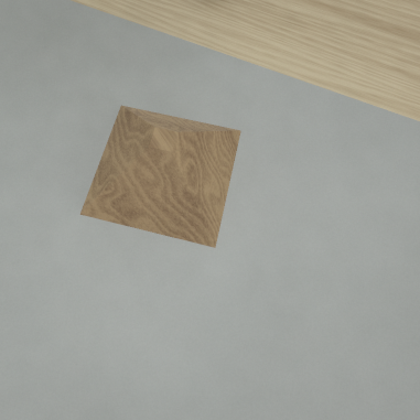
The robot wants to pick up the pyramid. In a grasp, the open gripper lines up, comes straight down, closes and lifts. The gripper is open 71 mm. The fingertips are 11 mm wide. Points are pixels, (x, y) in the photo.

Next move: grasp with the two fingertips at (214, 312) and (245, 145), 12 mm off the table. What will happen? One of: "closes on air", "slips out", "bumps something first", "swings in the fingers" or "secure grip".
closes on air
